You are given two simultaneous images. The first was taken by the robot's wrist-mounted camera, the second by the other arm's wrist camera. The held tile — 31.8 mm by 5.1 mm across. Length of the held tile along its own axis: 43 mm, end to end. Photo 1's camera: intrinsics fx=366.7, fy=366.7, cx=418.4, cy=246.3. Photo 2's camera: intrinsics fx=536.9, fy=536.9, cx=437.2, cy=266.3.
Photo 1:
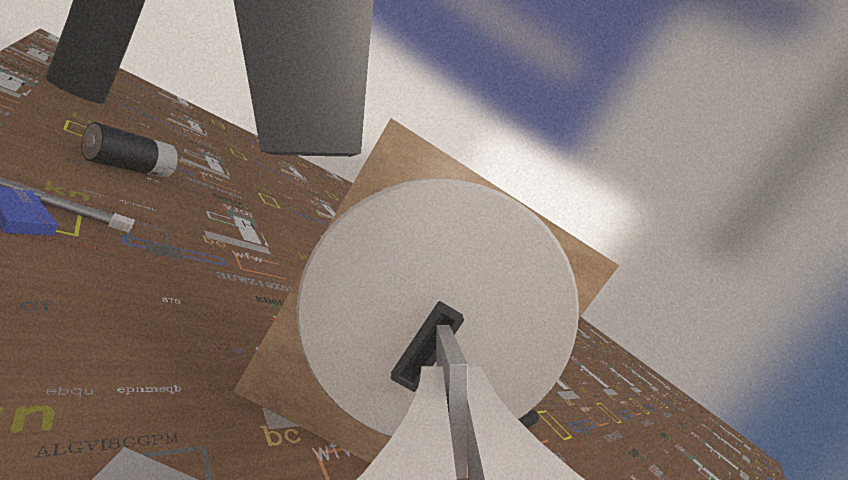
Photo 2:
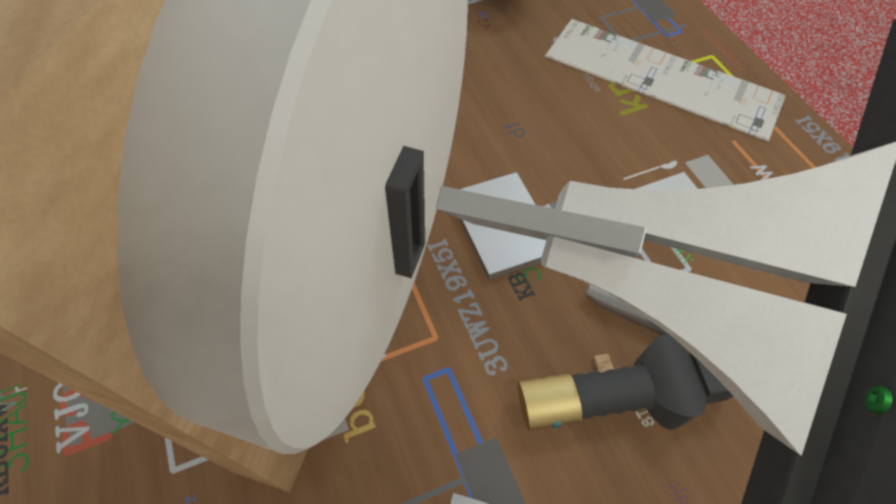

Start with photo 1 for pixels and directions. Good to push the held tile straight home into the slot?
No. Swing the held tile's tail end 3° left and 10° away from the camera, pivoting on its leading end. Roll it 32° clockwise, as seen from its tail end. Move the held tile 6 mm left and 3 mm toward the camera. Then push it straight in.
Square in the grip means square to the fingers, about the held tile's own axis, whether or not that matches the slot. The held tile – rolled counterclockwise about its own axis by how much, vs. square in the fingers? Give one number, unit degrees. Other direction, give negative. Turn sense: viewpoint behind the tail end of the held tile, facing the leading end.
0
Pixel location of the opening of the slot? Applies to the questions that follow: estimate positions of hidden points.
[426, 349]
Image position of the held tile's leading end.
[442, 365]
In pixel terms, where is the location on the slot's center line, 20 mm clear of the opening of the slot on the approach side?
[427, 376]
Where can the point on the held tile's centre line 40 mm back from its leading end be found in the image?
[456, 416]
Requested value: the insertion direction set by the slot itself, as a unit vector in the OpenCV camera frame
[0.00, -0.21, 0.98]
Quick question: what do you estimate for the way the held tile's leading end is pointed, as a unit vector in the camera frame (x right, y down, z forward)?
[-0.03, -0.04, 1.00]
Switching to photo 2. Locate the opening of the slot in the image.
[416, 221]
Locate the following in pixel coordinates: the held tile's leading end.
[458, 207]
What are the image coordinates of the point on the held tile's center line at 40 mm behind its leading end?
[625, 242]
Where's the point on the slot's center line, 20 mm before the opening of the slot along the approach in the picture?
[495, 242]
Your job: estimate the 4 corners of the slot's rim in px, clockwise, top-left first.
[419, 167], [421, 246], [414, 265], [410, 189]
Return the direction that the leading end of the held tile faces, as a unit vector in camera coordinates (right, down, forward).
[-0.92, -0.23, 0.31]
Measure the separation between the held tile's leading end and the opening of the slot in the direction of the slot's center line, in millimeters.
9 mm
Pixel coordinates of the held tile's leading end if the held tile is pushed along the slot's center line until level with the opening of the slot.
[424, 198]
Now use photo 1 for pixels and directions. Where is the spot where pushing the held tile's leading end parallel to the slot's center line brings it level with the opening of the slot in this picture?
[441, 354]
